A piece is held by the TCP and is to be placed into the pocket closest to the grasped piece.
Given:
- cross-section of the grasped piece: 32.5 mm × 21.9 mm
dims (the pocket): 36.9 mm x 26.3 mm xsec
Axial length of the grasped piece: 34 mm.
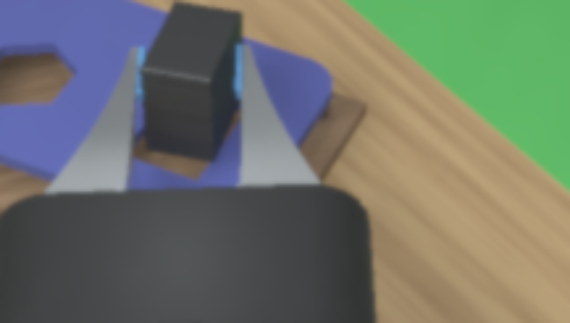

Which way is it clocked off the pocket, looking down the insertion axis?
Counterclockwise

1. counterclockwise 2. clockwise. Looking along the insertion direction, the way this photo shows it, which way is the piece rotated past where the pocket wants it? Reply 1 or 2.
1

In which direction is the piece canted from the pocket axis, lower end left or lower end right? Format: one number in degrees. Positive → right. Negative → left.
2

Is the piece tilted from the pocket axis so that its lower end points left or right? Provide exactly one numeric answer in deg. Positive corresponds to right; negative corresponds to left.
2

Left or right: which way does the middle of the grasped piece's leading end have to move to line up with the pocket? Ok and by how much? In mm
left, 2.9 mm

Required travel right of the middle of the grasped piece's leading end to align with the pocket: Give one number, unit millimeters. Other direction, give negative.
-2.9

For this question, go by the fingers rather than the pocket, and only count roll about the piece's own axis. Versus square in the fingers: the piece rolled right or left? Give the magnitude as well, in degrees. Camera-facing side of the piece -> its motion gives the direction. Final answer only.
left, 17°

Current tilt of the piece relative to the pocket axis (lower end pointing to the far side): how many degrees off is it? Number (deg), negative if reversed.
-1

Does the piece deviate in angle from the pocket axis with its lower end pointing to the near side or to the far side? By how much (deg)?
near side, 1°

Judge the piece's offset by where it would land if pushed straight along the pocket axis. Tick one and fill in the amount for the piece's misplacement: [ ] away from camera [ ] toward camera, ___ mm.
Toward camera, 1.8 mm

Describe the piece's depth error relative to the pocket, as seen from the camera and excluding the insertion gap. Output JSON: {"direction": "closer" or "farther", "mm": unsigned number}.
{"direction": "closer", "mm": 1.8}

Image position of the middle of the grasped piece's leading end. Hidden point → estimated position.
[196, 121]

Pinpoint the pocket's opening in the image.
[187, 129]

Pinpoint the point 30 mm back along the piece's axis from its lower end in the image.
[192, 49]

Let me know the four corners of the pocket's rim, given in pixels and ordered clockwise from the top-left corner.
[178, 79], [251, 104], [197, 180], [121, 154]

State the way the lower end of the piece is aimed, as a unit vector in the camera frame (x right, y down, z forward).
[-0.02, 0.82, 0.57]

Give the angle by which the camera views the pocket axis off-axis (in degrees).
45°

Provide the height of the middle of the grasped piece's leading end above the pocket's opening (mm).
4.7 mm

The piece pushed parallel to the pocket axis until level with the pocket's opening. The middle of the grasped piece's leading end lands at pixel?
[196, 132]

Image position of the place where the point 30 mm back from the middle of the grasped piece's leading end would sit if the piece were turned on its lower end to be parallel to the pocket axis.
[195, 50]
